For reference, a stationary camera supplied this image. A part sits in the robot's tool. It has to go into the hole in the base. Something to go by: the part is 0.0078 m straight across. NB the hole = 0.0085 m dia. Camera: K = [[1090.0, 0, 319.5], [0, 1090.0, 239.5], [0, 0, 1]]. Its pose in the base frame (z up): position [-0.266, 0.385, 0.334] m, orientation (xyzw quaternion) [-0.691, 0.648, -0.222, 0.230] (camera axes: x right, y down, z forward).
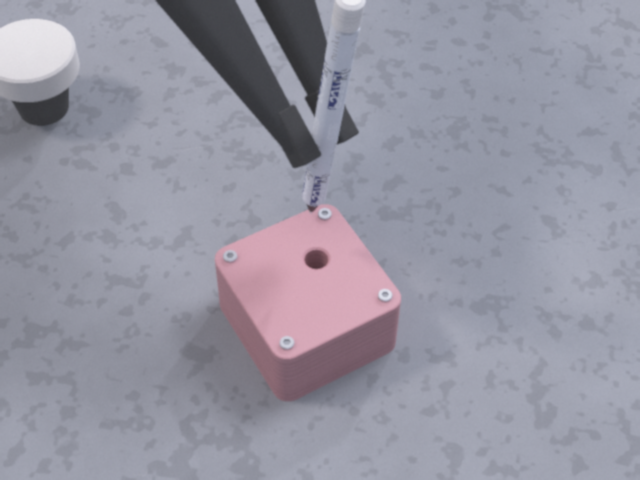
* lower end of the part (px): (310, 213)
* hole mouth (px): (316, 258)
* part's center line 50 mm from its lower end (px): (327, 125)
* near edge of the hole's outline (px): (316, 268)
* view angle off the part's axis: 32.0°
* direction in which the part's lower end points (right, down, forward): [-0.10, 0.50, 0.86]
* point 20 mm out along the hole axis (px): (316, 222)
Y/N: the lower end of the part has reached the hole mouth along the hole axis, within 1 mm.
no
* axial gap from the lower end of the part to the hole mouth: 20 mm
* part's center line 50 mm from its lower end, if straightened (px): (310, 108)
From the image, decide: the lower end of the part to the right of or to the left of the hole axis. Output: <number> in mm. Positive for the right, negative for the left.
-2
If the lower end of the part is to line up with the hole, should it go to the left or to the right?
right
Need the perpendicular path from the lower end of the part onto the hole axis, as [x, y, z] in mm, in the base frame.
[-3.6, -2.2, 0.0]
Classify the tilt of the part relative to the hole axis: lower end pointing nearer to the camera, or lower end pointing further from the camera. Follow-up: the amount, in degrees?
further, 7.1°
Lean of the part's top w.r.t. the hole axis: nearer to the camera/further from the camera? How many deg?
nearer, 7.1°
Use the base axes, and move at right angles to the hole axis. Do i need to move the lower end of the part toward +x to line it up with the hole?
no
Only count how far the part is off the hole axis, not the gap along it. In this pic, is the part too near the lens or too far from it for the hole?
Too far
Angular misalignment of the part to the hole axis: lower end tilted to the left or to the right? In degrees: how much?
left, 5.5°
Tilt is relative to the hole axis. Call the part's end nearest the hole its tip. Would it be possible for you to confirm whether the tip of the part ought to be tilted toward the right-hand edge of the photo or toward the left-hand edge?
It ought to be tilted toward the right-hand edge.
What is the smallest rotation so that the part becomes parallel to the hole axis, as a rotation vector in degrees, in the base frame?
[-6, 7, 0]
